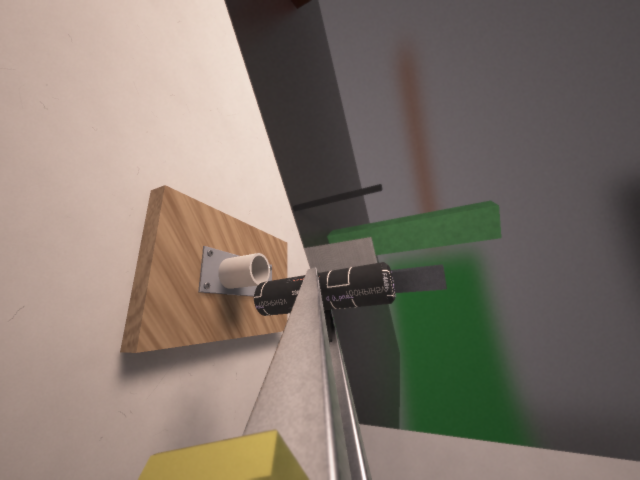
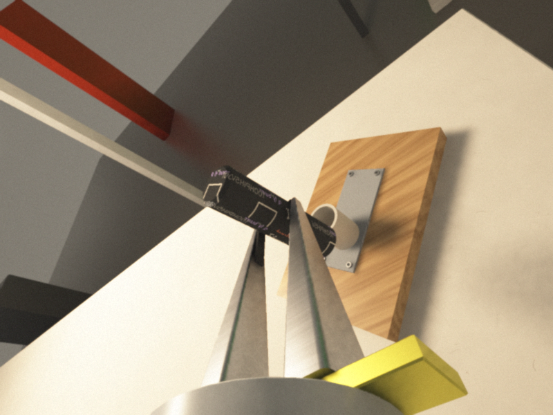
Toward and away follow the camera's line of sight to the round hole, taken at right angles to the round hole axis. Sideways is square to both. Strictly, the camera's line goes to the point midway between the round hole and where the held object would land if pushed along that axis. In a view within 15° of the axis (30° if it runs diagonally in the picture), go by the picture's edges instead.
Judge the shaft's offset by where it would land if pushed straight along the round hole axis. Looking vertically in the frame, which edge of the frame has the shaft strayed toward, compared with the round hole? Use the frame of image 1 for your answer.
The bottom edge
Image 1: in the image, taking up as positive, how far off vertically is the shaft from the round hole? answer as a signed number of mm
-23.9 mm
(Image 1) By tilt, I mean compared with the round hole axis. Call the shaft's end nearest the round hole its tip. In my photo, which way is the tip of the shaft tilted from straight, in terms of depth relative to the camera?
Away from the camera
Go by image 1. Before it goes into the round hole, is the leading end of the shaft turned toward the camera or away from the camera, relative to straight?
away
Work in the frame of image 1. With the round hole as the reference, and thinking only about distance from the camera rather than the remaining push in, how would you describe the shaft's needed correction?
Further from the camera
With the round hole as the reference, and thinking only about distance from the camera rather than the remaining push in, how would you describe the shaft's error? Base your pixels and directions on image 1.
Closer to the camera than the target
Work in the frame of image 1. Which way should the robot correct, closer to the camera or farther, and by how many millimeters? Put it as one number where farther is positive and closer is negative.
+30.4 mm
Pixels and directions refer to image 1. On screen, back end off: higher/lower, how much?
Higher, 2°
